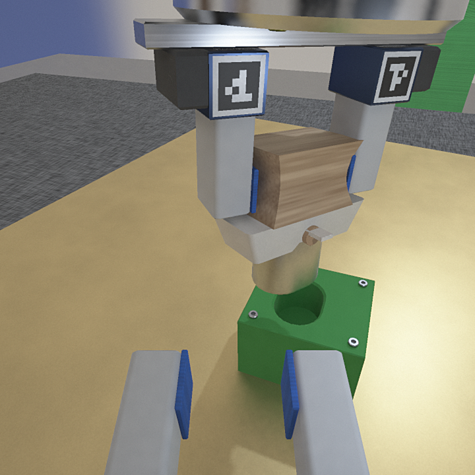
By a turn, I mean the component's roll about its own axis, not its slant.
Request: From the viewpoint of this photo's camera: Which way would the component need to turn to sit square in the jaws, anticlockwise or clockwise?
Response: clockwise

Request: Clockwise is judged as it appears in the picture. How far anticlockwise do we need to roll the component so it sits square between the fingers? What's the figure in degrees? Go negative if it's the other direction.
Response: -11

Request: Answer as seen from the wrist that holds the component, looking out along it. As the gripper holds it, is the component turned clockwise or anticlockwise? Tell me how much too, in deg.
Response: 11 degrees anticlockwise
